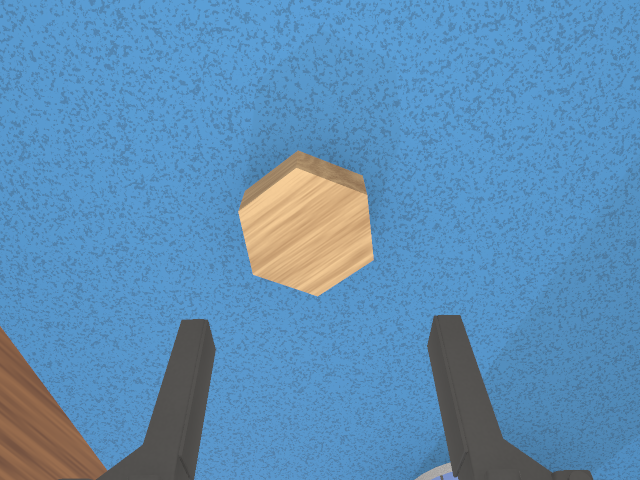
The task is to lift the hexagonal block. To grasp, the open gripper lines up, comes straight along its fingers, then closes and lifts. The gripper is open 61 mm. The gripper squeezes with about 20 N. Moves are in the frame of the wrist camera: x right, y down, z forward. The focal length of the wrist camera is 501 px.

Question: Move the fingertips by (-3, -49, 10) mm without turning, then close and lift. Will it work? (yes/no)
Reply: no

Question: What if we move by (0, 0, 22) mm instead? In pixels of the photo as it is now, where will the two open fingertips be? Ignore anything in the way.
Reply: (226, 321) and (415, 318)

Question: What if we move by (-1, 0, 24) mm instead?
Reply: (226, 320) and (411, 317)
